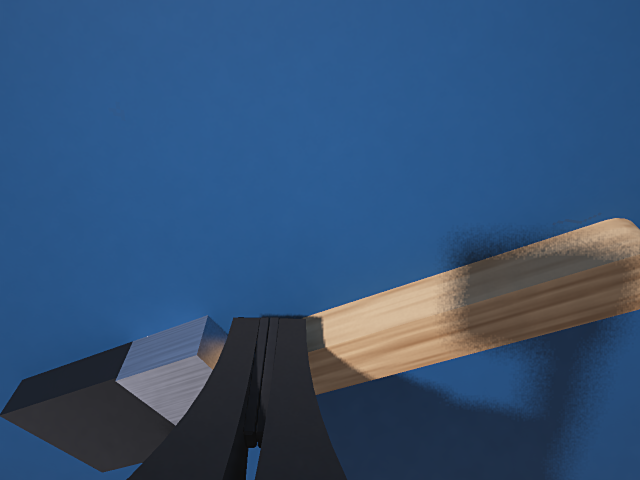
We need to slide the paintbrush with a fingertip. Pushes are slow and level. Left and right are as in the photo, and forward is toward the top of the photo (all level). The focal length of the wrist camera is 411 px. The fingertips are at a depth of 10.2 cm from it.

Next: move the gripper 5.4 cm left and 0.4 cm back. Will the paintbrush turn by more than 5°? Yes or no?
No

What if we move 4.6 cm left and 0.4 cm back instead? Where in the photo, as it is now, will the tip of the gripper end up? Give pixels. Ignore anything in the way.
(89, 335)

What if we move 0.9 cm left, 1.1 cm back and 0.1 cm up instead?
(238, 356)

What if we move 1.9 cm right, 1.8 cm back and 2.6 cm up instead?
(349, 469)

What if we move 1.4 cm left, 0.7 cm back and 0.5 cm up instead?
(216, 356)
